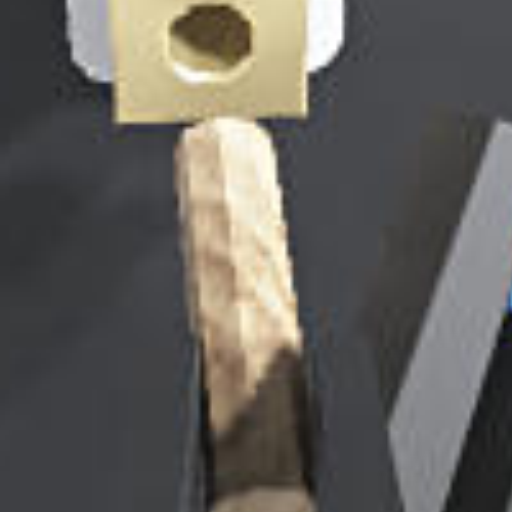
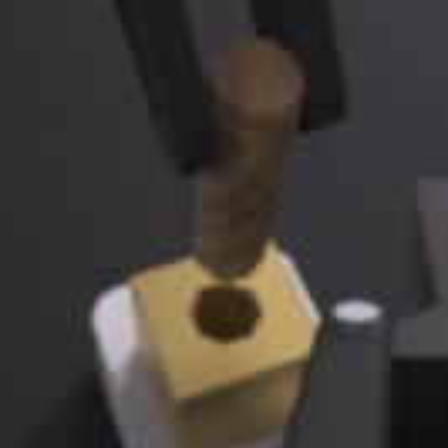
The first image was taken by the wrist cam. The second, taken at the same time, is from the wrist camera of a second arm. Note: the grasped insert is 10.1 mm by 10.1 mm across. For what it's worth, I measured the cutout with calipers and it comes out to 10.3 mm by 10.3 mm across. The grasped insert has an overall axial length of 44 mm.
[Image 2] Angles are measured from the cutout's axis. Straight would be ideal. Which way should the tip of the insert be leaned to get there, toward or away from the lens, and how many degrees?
Toward the lens, 10°
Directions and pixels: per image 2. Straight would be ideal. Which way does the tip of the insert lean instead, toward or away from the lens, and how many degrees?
Away from the lens, 10°
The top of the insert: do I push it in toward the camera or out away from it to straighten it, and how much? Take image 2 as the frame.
Out away from the camera, 10 degrees
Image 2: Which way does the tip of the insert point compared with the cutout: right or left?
Left
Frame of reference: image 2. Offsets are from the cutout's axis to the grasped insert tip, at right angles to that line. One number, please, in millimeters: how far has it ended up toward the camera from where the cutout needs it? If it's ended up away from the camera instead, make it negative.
+1.4 mm
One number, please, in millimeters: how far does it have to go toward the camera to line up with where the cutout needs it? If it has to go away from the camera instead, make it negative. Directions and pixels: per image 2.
-1.4 mm
